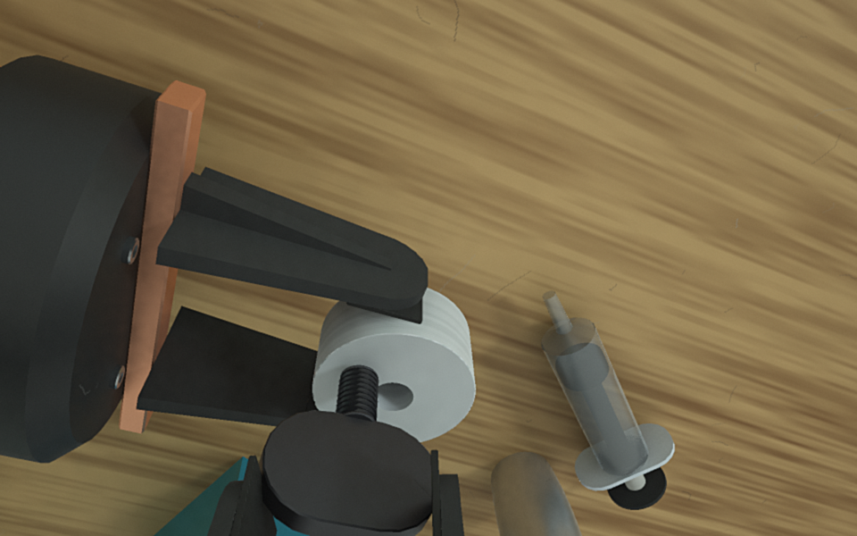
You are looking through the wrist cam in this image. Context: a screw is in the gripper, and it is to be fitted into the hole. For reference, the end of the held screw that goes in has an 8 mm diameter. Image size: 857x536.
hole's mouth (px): [392, 397]
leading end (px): [359, 377]
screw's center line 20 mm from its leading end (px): [352, 461]
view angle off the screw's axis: 47 degrees
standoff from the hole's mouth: 0.11 cm
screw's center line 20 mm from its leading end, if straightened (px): [352, 461]
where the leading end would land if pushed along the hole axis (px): [359, 373]

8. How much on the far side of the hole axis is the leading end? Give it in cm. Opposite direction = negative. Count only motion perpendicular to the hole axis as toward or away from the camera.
-0.64

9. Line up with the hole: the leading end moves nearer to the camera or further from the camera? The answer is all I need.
further

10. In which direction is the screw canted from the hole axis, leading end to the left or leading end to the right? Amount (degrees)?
0 degrees

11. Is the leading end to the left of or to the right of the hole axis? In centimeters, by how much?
left, 0.70 cm

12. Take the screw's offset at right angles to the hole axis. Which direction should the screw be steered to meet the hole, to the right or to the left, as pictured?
It should be steered to the right.
